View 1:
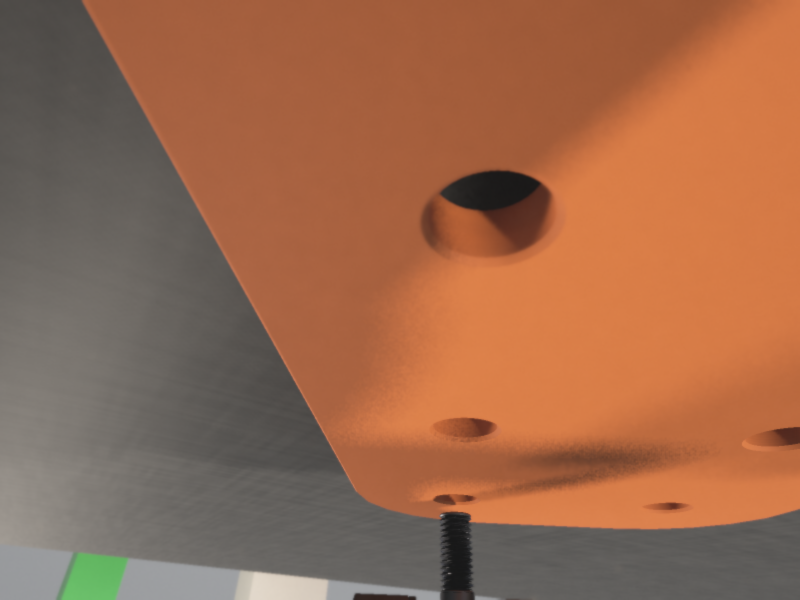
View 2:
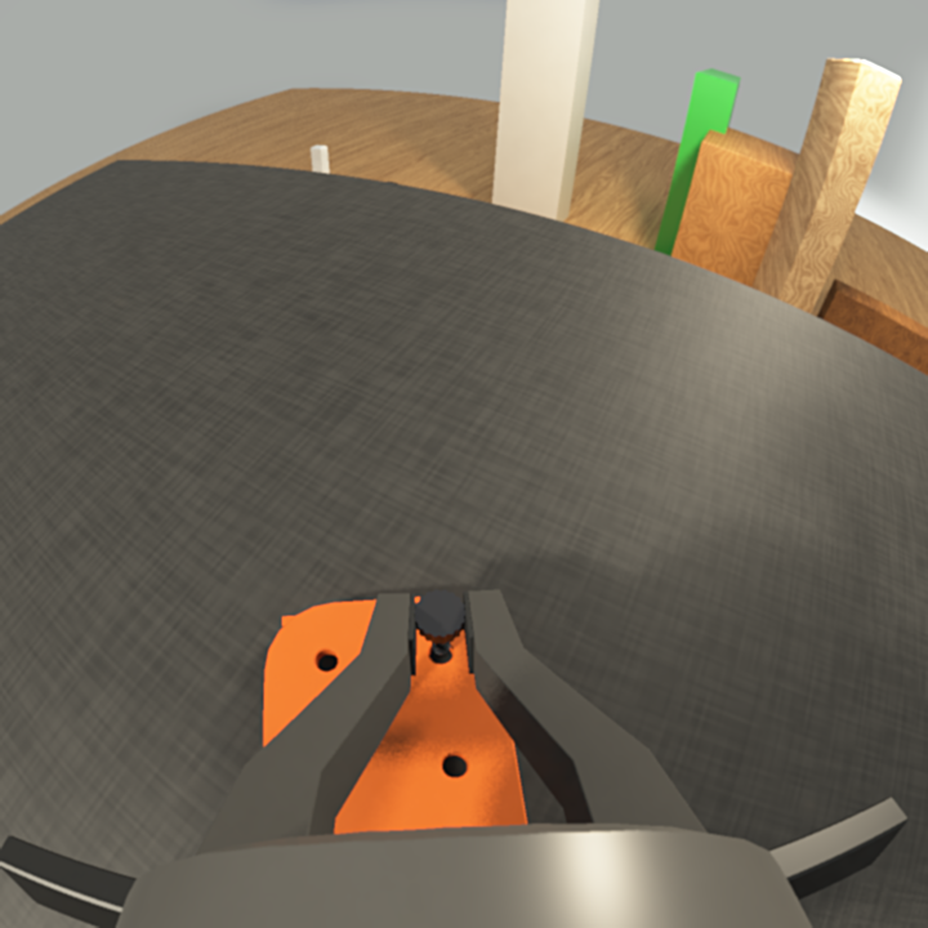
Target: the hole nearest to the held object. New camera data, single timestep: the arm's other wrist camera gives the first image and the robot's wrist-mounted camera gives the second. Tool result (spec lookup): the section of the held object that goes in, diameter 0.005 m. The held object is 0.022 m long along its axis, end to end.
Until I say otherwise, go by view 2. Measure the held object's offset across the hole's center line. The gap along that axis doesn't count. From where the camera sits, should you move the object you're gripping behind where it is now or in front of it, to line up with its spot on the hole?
In front
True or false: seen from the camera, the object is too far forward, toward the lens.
False
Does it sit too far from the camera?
Yes.
